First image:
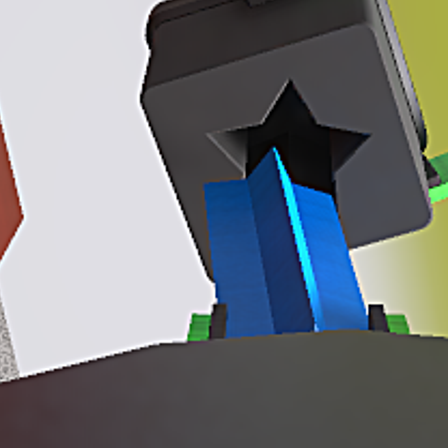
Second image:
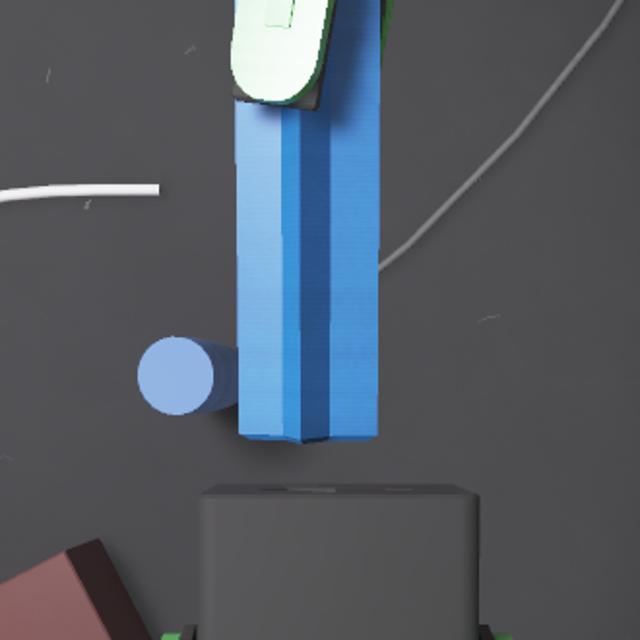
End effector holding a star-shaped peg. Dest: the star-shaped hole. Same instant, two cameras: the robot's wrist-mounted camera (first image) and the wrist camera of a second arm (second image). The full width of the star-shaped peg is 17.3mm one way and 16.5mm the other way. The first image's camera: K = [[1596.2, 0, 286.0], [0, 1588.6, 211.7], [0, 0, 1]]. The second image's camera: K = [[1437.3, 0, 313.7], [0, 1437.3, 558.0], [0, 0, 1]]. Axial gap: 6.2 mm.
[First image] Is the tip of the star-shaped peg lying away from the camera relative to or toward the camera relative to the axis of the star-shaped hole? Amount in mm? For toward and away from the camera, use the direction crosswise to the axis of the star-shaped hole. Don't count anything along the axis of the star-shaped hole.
away, 4.4 mm
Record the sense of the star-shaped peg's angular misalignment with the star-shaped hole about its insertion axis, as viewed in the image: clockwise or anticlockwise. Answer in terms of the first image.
clockwise
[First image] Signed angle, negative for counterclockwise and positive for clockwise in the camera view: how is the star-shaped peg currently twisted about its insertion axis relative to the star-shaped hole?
8°
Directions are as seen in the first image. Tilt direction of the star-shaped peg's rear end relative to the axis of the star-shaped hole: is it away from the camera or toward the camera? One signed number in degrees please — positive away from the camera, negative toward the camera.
-2
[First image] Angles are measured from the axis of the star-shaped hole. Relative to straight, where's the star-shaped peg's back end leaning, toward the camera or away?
It's leaning toward the camera.
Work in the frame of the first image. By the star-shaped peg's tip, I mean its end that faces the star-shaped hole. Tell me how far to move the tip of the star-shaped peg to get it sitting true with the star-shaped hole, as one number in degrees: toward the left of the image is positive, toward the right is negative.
-5°
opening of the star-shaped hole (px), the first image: [289, 159]
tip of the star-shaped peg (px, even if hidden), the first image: [264, 206]
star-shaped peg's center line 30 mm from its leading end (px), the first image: [283, 304]
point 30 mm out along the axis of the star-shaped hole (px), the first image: [289, 254]
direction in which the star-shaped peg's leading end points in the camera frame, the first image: [-0.09, -0.39, 0.92]
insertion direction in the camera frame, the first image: [0.00, -0.42, 0.91]
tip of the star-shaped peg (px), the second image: [310, 438]
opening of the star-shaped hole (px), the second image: [336, 488]
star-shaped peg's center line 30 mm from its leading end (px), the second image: [310, 193]
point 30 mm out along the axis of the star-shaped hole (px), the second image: [336, 241]
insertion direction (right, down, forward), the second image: [0.00, 1.00, 0.09]
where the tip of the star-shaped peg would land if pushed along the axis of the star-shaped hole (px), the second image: [310, 487]
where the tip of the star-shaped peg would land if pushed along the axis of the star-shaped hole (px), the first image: [264, 188]
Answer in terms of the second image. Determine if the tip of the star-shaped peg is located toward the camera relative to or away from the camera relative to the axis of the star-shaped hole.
away
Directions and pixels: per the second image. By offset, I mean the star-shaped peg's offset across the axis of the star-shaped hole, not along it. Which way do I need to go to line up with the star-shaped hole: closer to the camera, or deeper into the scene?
Closer to the camera.
